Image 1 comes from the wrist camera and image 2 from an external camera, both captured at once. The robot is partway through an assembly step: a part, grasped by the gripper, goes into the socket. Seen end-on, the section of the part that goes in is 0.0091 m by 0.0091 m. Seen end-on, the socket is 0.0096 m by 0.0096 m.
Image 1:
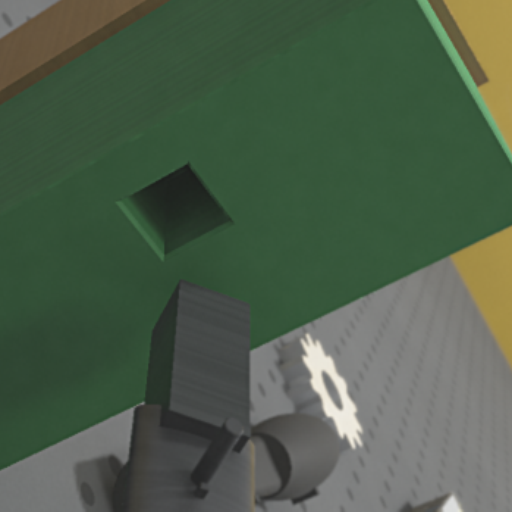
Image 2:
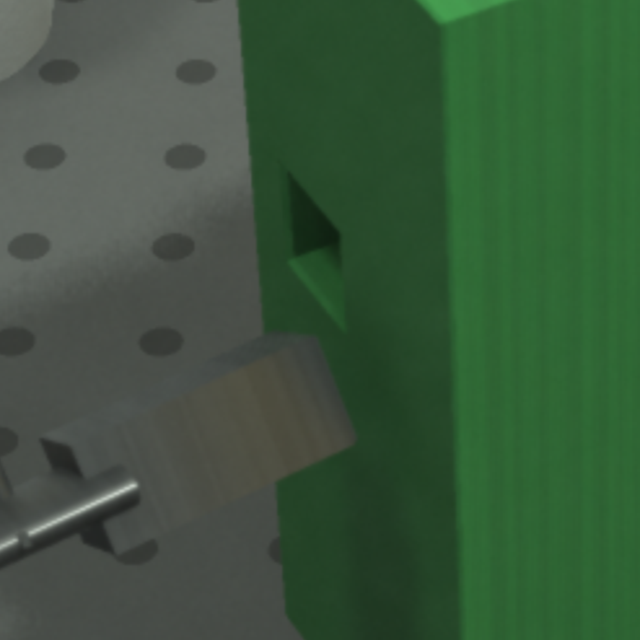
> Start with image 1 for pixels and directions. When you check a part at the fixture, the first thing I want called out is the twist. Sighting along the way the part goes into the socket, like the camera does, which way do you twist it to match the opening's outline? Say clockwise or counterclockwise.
clockwise
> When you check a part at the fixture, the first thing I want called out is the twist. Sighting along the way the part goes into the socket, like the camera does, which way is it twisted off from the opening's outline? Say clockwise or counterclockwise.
counterclockwise
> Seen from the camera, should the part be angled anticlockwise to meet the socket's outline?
No
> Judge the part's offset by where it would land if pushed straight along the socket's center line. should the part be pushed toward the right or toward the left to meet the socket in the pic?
toward the left
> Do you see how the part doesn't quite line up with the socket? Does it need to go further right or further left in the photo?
It needs to go further left.
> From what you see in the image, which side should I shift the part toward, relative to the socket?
The left
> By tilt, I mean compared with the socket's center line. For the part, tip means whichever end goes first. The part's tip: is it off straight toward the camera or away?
Toward, by 3°.
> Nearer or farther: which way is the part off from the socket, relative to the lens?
Farther
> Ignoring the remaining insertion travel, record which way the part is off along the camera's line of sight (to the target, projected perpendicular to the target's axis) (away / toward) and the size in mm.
Away, 11.3 mm
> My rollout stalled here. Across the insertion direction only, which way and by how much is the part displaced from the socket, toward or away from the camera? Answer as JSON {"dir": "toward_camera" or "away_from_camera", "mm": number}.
{"dir": "away_from_camera", "mm": 11.3}
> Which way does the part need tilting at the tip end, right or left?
Left
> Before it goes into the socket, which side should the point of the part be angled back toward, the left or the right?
It should be angled back toward the left.
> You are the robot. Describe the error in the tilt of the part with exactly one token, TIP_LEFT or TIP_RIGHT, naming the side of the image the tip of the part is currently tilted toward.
TIP_RIGHT
